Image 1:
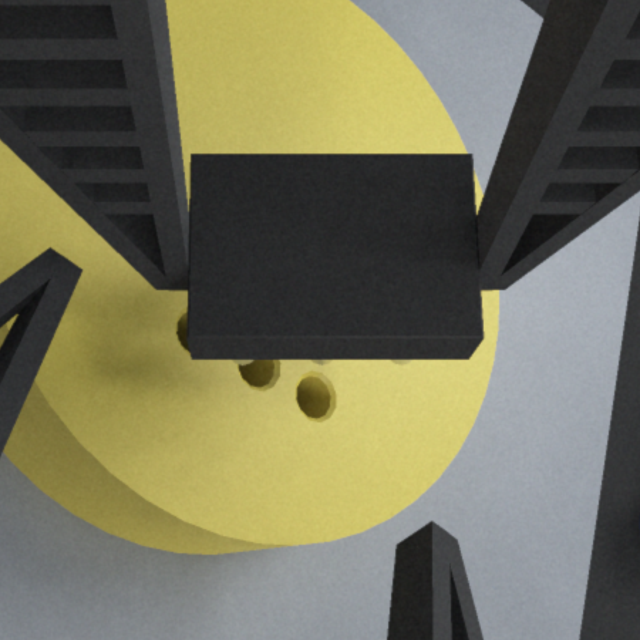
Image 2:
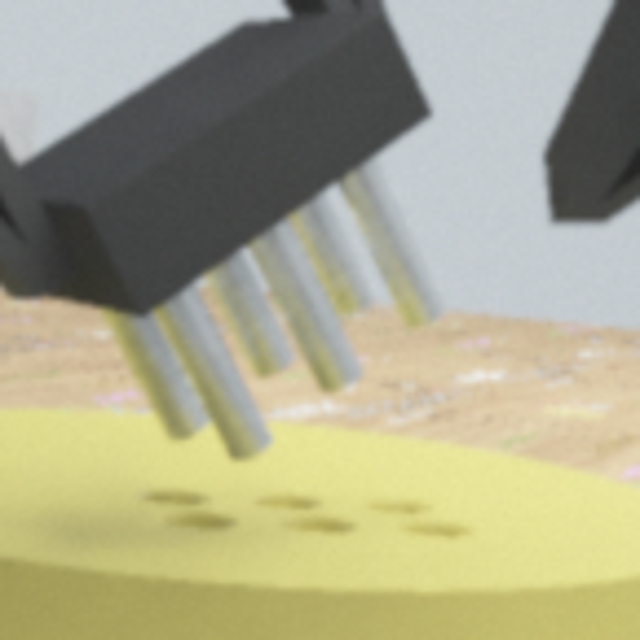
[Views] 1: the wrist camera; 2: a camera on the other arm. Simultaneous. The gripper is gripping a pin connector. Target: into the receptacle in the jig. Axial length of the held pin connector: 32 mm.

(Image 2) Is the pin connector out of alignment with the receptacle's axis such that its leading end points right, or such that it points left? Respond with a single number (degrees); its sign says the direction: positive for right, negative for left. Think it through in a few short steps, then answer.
Leading end at (307, 372)
30 mm back along its center line: (180, 119)
If it were straight, that would be at (327, 81)
The difference has a component of 140.3 px left
At about 10.1 px/mm, that's 140.3 / 10.1 = 13.9 mm
Its rear end leans asin(13.9 / 30) = 28° that way, so its leading end points right
=> 28
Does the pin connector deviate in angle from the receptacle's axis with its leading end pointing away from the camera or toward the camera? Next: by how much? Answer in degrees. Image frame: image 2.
21° away
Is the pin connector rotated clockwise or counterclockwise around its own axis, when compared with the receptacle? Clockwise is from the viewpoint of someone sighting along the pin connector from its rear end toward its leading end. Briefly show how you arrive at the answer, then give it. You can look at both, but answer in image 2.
Across its leading end, its midline runs from (206, 447) to (402, 301)
Matched to the receptacle, that would run from (189, 436) to (423, 309)
So it's rolled about 19° counterclockwise
=> counterclockwise
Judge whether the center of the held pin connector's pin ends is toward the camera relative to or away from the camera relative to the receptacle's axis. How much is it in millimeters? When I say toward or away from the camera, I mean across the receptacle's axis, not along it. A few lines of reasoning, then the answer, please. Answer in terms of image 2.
Image 2: leading end at (307, 372), receptacle at (298, 511)
Image 1: leading end at (321, 311), receptacle at (268, 332)
Let g be the gap along the axis, d the offset away from image 2's camera, and s the offset to the right in image 2
s ≈ -0.2 mm
In image 2 it looks 14.1 mm out along the axis: 0.98 g + 0.18 d = 14.1
In image 1 it looks 8.6 mm out along the axis: 0.6 g + 0.69 d + 0.4 s = 8.6
Solving: g = 14.4 mm, d = 0.1 mm
=> 0.1 mm away
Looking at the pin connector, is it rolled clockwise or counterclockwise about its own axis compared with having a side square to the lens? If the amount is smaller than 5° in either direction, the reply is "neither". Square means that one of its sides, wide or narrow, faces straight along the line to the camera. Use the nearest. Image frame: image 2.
counterclockwise
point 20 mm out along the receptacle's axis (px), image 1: (344, 304)
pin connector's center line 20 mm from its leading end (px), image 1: (328, 271)
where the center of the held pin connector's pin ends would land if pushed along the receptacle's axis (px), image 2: (297, 511)
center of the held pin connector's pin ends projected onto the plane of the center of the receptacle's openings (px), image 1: (268, 331)
